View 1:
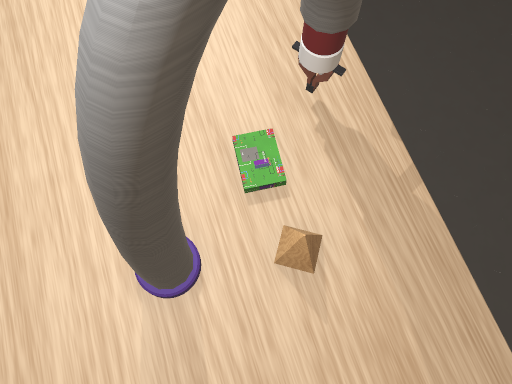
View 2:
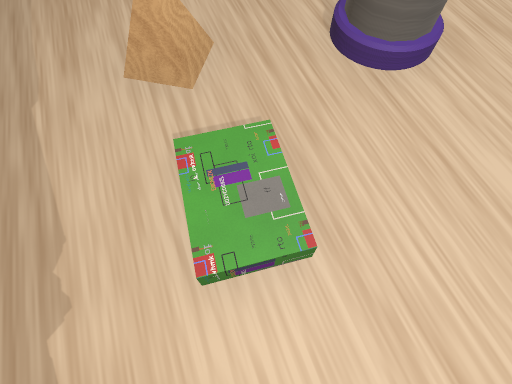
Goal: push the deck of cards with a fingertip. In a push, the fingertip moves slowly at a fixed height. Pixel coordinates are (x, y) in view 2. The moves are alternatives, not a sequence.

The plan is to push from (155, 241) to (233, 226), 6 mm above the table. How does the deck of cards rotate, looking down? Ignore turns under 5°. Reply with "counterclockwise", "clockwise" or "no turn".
counterclockwise

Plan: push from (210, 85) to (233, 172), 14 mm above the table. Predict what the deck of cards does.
It slides along with almost no turn.

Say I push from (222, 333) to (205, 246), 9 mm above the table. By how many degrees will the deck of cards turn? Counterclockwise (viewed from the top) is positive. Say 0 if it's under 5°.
-15

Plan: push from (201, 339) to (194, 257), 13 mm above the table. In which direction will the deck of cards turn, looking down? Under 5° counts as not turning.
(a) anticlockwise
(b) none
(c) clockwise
c

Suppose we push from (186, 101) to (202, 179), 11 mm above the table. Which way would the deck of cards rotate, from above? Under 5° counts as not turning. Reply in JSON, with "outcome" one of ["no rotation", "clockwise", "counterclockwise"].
{"outcome": "counterclockwise"}

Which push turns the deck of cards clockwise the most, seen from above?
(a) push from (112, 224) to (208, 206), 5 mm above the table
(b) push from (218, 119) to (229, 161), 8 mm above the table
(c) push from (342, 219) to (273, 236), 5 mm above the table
(c)

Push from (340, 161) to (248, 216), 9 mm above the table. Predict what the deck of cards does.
It slides, and turns clockwise by about 35° (seen from above).

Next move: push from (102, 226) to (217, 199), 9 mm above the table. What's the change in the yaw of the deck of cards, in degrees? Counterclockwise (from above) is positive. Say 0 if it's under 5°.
0

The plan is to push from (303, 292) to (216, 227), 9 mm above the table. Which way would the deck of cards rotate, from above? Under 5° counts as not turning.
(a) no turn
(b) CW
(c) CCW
b

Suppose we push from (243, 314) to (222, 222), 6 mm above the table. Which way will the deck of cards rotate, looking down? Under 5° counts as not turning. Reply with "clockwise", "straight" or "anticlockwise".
clockwise

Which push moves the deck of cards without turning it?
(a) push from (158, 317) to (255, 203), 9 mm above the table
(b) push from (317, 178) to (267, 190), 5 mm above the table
(b)
